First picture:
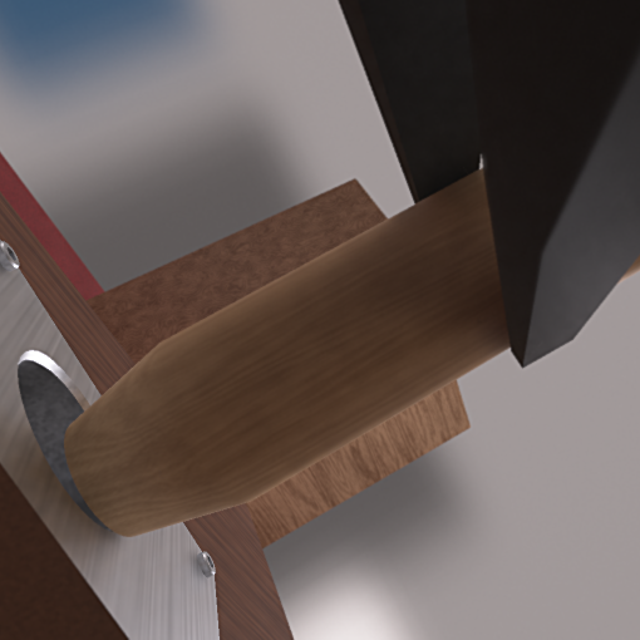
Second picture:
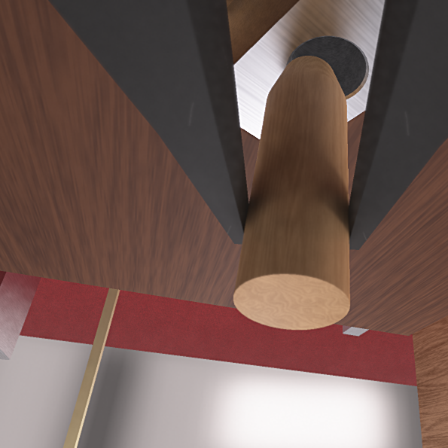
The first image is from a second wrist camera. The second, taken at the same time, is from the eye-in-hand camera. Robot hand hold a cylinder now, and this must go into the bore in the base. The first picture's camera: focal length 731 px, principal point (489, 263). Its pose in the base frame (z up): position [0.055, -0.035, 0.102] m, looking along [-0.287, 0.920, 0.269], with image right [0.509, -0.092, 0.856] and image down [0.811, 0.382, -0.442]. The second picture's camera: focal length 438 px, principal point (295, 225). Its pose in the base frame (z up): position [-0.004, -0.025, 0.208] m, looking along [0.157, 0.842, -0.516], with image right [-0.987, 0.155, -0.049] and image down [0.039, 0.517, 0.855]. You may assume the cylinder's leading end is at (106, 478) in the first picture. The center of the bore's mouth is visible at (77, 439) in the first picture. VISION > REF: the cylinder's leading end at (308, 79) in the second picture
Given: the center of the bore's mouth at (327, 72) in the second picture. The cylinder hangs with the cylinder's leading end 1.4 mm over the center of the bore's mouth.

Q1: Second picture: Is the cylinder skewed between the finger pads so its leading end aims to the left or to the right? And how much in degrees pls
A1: Right, 1 deg
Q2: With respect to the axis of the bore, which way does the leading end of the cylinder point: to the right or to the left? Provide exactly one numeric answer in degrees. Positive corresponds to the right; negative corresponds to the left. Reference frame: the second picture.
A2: 1
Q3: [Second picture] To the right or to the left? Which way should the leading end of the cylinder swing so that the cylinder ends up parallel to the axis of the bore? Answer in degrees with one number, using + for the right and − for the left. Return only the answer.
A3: -1
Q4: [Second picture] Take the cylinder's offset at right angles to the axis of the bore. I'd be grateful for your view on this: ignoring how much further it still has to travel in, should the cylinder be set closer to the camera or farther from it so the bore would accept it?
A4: closer
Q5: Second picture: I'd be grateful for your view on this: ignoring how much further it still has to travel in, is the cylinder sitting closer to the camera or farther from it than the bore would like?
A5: farther
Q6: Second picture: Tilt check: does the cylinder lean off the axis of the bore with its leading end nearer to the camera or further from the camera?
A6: Further
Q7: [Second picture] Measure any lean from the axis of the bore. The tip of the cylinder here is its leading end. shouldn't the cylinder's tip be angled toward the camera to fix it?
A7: yes
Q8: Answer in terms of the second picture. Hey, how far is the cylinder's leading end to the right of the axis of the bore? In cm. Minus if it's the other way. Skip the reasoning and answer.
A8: -0.75
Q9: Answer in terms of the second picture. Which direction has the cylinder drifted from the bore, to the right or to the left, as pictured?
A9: It has drifted to the left.
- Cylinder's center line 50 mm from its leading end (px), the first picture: (372, 326)
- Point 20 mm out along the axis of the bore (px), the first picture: (193, 381)
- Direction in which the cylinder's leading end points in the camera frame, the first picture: [-0.86, 0.49, -0.16]
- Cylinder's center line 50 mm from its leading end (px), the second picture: (301, 166)
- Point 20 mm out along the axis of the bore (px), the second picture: (326, 108)
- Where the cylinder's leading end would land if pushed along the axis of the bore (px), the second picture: (308, 77)
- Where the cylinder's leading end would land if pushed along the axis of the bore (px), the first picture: (97, 482)
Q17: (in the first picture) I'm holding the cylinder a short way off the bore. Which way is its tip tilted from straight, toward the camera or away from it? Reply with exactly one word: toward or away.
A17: away
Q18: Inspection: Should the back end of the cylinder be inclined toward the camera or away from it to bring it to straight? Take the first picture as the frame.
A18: The back end should be inclined 6° away from the camera.
